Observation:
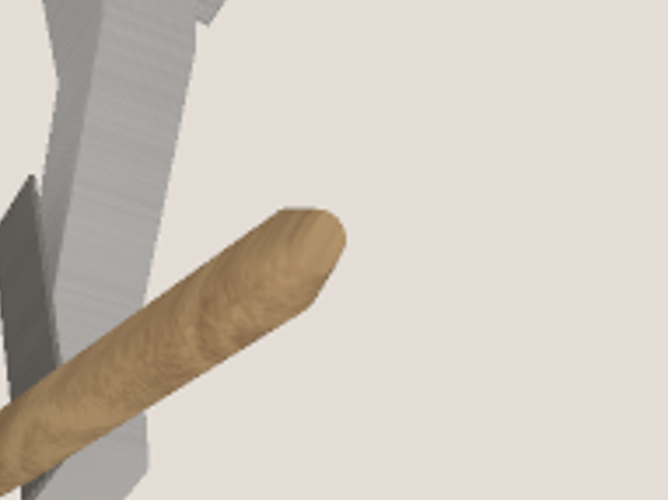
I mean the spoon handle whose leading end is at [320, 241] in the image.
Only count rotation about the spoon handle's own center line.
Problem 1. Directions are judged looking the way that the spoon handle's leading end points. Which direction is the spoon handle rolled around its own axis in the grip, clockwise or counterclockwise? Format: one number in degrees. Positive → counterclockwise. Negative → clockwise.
29
